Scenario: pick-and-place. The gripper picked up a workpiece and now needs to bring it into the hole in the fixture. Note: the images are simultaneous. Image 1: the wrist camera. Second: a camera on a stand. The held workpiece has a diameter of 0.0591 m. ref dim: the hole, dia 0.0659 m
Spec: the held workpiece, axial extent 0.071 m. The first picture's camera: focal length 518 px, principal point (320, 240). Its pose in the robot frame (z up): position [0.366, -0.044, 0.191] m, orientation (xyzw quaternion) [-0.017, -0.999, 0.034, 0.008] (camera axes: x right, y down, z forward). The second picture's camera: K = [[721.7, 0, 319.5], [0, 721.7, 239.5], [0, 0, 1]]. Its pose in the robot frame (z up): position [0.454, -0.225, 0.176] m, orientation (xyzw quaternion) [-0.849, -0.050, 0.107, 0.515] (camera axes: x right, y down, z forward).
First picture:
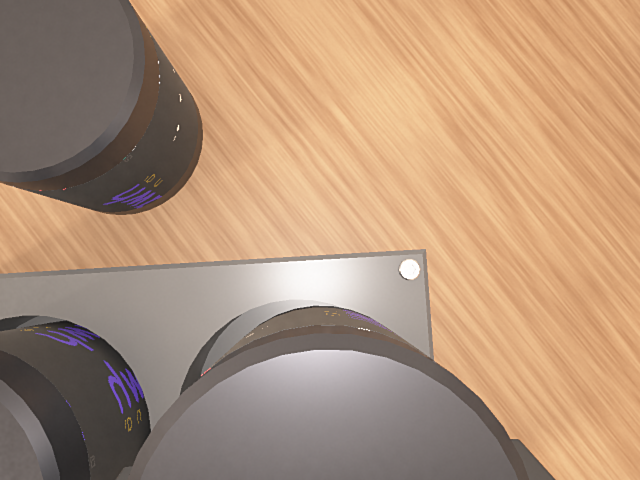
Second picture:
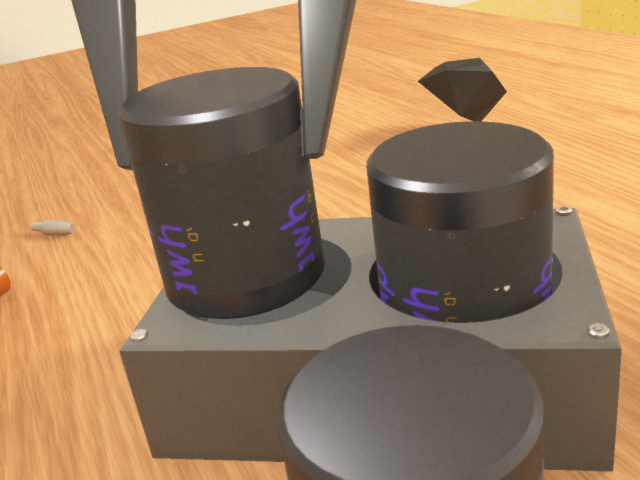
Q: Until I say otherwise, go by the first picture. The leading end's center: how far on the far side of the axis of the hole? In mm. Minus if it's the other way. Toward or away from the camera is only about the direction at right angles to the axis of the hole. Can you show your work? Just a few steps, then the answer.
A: The first picture: leading end at (320, 414), hole at (298, 421)
The second picture: leading end at (246, 277), hole at (263, 275)
Let g be the gap along the axis, d the offset away from the first picture's camera, and s the offset to the right in the first picture
s ≈ 6.1 mm
In the first picture it looks -2.2 mm out along the axis: 0.27 g + 0.96 d - 0.07 s = -2.2
In the second picture it looks 0.5 mm out along the axis: 0.88 g + 0.44 d + 0.19 s = 0.5
Solving: g = 0.2 mm, d = -1.9 mm
Final answer: -1.9
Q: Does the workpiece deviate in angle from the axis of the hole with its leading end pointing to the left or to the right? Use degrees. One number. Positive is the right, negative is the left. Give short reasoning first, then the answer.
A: Leading end at (320, 414)
30 mm back along its center line: (323, 452)
If it were straight, that would be at (323, 452)
The difference has a component of 0.0 px to the right
At about 4.7 px/mm, that's 0.0 / 4.7 = 0.0 mm
Its back end leans asin(0.0 / 30) = 0° that way
Final answer: 0
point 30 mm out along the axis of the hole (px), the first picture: (294, 461)
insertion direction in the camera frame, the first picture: [-0.02, 0.07, 1.00]
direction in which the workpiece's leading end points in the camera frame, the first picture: [-0.02, 0.07, 1.00]
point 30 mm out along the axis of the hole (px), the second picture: (249, 201)
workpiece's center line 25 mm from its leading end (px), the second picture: (233, 216)
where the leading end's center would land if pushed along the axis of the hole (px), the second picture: (246, 277)
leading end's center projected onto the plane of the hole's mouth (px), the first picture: (320, 414)
